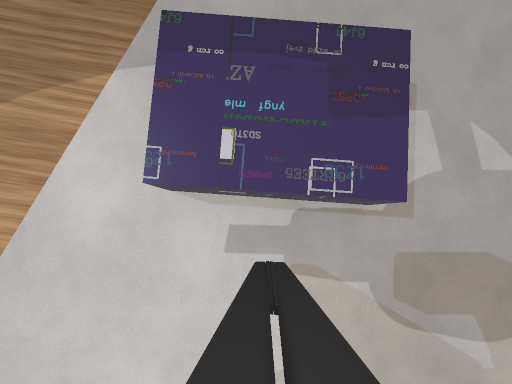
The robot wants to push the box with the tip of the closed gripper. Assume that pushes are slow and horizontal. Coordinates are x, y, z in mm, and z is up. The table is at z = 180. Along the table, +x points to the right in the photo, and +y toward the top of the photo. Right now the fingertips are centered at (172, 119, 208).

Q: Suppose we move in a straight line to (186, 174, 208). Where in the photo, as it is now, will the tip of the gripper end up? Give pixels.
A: (301, 136)

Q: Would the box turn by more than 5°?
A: Yes.

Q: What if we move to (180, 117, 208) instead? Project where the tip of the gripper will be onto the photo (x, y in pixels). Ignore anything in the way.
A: (290, 270)

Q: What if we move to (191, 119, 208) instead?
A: (316, 265)

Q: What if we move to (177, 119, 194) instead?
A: (278, 259)
